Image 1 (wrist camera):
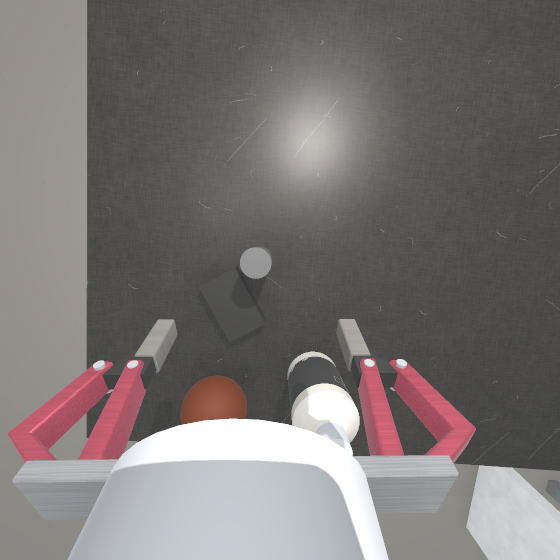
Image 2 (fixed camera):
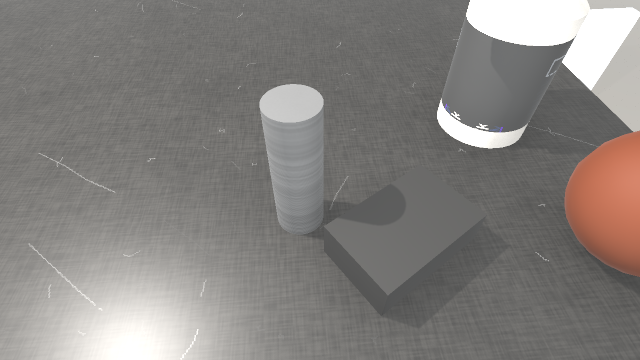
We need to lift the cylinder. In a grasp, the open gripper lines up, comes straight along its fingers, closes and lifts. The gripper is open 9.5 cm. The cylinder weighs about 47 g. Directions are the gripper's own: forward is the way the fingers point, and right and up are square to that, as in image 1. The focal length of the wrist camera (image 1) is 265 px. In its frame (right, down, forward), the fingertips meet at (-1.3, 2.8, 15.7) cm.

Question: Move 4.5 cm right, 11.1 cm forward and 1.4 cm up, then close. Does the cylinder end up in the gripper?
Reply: No.

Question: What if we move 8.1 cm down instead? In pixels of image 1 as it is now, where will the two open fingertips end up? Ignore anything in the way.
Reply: (195, 416) and (325, 415)

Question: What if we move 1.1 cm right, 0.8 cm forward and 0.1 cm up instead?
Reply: (199, 318) and (352, 317)

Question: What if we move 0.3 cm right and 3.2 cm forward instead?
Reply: (195, 298) and (331, 298)

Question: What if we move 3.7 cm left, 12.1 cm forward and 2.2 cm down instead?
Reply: (181, 271) and (274, 271)

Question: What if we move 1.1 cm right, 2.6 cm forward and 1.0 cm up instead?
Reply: (203, 290) and (347, 290)

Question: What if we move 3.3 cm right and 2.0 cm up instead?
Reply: (230, 297) and (400, 297)

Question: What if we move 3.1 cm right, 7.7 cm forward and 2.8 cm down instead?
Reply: (244, 299) and (349, 299)

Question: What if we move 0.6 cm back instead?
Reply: (172, 334) and (339, 333)
